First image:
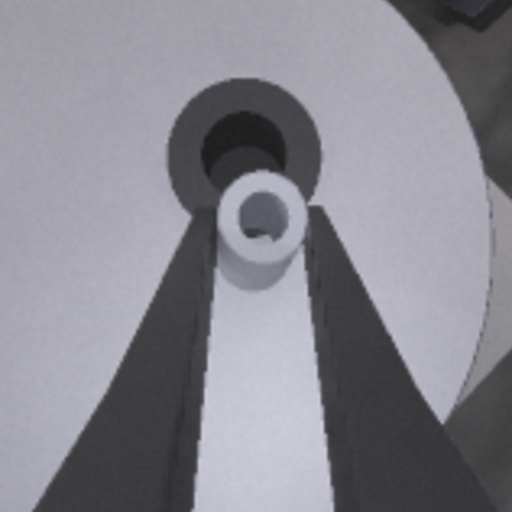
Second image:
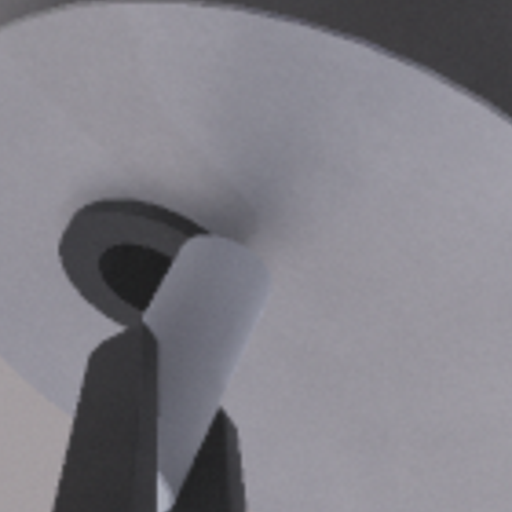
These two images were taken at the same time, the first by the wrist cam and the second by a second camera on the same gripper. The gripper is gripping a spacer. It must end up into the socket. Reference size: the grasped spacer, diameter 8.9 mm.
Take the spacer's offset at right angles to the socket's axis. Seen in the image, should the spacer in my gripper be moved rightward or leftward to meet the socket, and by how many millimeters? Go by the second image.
Leftward, 6 mm
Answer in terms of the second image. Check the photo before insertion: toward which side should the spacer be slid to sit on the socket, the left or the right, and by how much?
The left, 6 mm
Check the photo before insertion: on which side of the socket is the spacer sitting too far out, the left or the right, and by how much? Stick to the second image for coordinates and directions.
The right, 6 mm
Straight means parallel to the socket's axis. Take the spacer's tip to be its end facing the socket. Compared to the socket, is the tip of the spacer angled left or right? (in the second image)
Right.
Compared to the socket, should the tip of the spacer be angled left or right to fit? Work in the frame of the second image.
Left.
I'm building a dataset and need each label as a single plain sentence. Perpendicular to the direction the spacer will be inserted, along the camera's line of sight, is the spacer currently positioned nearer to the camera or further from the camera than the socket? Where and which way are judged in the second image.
It is positioned nearer to the camera.
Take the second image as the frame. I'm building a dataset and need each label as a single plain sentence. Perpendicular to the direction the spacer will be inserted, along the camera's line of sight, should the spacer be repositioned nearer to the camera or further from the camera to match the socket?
It should be repositioned further from the camera.
